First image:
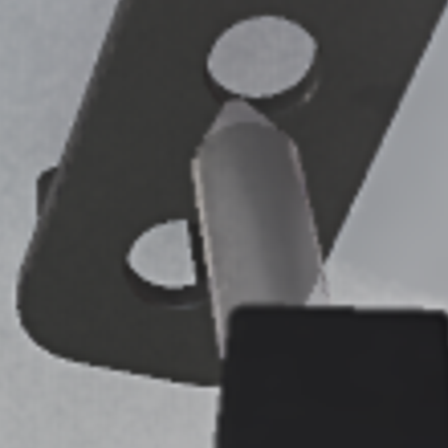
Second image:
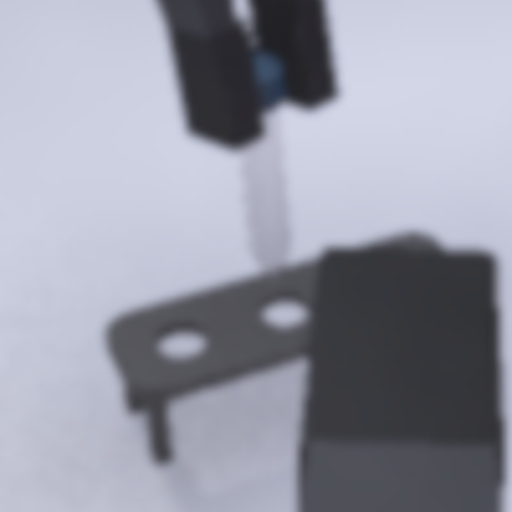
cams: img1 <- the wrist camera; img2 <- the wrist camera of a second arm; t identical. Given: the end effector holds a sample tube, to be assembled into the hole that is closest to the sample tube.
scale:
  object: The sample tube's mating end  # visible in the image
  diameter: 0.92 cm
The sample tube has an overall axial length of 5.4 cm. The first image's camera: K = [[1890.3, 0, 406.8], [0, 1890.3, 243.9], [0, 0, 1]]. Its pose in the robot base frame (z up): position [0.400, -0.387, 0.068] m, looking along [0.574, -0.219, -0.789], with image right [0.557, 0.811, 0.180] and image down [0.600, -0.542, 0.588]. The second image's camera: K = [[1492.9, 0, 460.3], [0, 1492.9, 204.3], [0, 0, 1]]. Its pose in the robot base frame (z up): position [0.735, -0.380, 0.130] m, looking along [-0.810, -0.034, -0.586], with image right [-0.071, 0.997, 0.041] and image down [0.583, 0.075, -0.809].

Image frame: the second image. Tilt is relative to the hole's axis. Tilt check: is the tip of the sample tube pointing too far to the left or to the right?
right

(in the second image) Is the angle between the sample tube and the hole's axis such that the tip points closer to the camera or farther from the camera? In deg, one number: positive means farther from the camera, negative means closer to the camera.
2

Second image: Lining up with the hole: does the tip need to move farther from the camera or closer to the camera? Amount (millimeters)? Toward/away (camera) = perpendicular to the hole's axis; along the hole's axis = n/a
closer, 2.7 mm

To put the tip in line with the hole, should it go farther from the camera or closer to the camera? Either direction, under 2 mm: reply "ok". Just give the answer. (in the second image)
closer
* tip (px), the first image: [235, 109]
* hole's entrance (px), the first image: [264, 68]
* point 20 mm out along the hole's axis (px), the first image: [292, 189]
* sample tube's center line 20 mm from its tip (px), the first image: [262, 251]
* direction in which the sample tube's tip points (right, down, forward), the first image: [-0.18, -0.63, 0.75]
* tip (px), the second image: [273, 275]
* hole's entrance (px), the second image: [284, 307]
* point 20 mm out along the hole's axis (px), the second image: [281, 235]
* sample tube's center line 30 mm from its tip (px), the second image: [262, 165]
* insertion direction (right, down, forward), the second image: [-0.04, 0.81, 0.59]
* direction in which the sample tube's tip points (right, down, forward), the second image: [0.00, 0.78, 0.62]
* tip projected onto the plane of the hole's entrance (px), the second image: [274, 300]
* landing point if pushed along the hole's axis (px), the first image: [227, 68]
